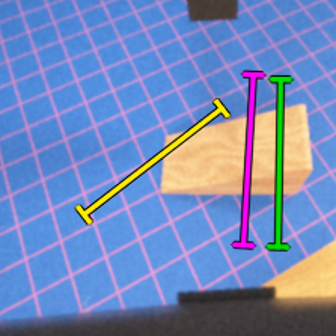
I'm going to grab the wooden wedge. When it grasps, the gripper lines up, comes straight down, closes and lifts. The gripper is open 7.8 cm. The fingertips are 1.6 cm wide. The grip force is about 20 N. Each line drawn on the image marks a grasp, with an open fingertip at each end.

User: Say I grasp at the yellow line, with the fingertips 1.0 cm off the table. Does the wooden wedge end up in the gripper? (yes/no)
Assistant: no
